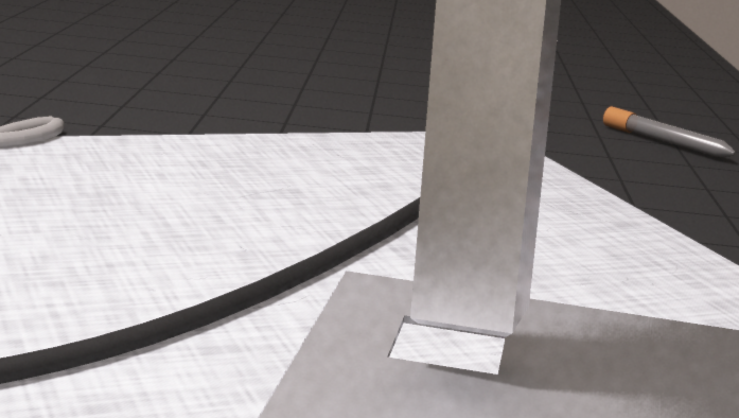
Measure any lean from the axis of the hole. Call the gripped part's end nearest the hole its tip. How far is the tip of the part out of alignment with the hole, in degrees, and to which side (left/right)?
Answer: 2 degrees, right
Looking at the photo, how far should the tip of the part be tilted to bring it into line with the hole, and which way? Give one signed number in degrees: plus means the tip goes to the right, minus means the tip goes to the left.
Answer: -2°
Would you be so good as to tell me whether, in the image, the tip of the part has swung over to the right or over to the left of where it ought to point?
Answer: It has swung 2° over to the right.
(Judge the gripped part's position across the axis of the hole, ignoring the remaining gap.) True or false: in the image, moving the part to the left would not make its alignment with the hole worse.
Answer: True
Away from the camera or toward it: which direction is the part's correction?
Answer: Away from the camera.
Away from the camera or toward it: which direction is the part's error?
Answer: Toward the camera.
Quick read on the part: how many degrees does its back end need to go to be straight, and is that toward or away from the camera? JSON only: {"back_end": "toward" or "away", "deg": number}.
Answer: {"back_end": "toward", "deg": 6}
